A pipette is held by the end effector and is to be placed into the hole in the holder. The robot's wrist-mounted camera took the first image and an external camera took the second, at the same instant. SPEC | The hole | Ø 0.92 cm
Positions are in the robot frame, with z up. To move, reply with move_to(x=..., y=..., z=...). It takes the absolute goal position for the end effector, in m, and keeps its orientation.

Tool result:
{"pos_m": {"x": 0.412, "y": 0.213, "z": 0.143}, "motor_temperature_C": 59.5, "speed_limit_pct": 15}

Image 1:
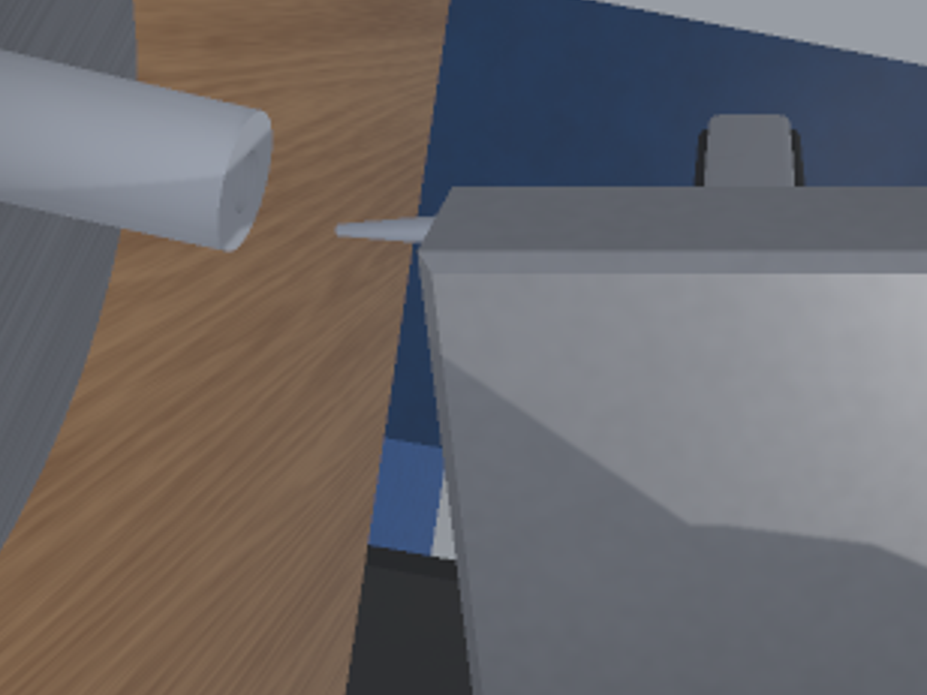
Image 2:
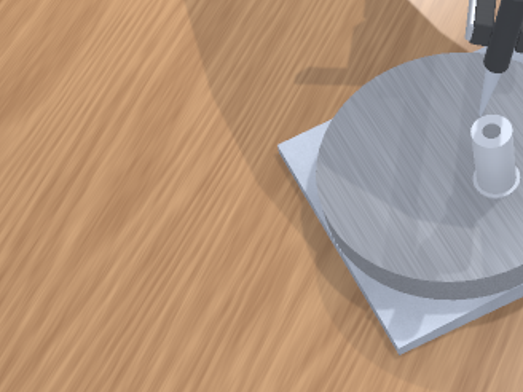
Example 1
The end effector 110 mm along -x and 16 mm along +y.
move_to(x=0.302, y=0.229, z=0.143)
